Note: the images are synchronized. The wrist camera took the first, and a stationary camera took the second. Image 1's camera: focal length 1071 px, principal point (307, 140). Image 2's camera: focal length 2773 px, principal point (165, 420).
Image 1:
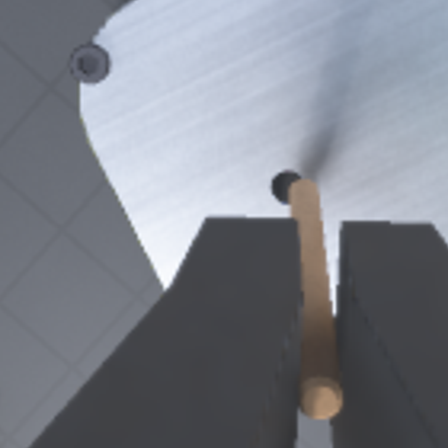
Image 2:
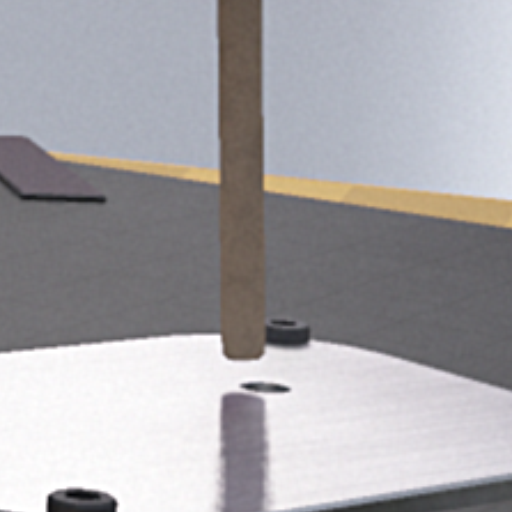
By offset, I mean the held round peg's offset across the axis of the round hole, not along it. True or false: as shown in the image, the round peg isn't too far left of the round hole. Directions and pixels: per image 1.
True
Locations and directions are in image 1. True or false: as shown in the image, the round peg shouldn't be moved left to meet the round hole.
False
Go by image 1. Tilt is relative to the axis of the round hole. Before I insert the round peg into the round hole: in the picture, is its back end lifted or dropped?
Dropped
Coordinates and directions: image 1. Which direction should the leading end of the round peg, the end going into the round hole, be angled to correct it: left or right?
right
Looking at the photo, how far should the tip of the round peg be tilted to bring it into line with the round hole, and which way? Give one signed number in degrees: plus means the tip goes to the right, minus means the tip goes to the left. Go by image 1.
3°
